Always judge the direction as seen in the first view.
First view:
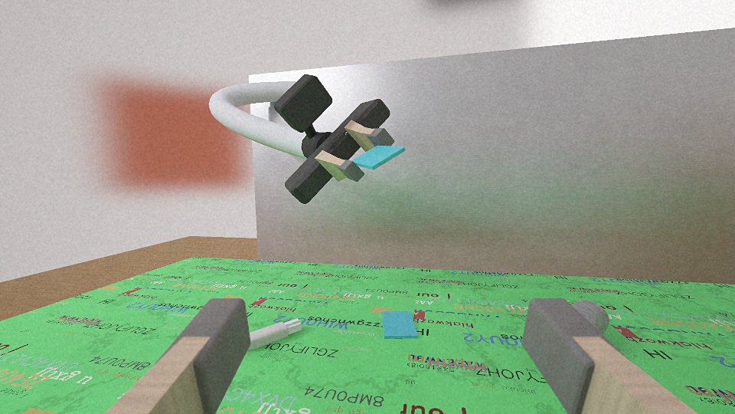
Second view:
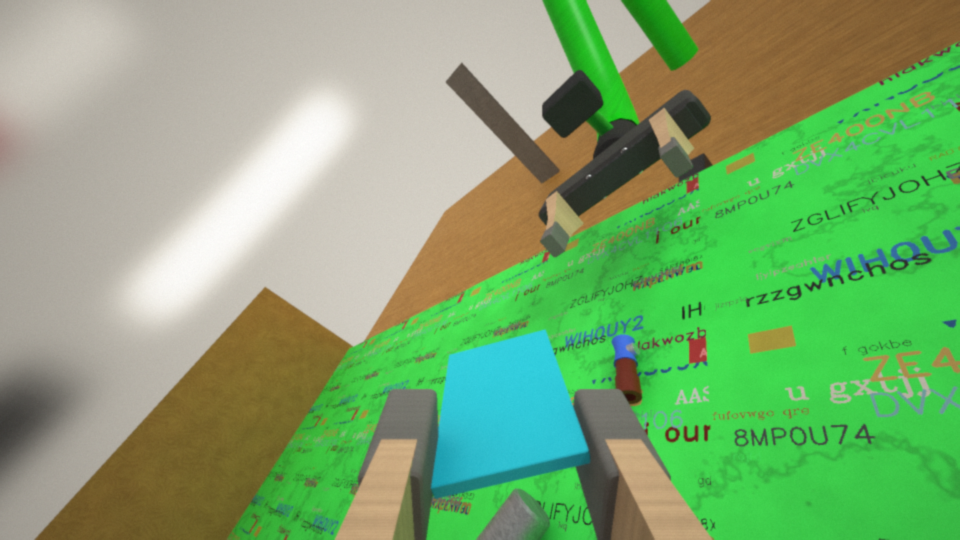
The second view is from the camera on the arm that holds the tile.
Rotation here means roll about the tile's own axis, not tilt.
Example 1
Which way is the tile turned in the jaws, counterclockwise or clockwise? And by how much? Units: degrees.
clockwise, 16.5°
